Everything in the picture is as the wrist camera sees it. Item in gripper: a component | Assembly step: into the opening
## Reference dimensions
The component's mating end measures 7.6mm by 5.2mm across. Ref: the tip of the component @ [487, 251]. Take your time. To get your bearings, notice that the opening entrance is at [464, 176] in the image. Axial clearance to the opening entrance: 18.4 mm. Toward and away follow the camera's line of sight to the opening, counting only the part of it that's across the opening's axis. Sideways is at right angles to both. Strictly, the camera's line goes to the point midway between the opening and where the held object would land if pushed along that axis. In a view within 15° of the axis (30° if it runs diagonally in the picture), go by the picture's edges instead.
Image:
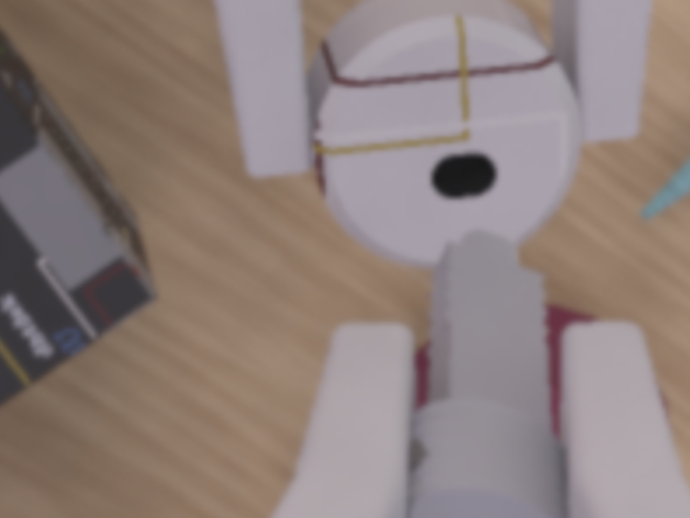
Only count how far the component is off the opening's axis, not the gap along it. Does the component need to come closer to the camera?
Yes.
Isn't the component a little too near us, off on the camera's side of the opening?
No
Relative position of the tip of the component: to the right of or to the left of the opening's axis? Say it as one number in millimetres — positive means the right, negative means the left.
-0.9
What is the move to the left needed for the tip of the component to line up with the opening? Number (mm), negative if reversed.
-0.9
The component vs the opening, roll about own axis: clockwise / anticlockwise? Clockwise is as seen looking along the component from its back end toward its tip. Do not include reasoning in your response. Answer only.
clockwise
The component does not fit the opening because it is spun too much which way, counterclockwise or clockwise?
clockwise
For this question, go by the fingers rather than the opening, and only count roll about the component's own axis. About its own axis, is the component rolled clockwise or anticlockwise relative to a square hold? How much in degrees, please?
clockwise, 23°
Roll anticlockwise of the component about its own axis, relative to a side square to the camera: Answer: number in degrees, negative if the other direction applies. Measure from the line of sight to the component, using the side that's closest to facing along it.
-23
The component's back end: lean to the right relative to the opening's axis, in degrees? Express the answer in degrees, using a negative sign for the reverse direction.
-10
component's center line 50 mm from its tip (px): [488, 483]
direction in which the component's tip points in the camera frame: [-0.01, -0.52, 0.85]
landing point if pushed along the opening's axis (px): [461, 189]
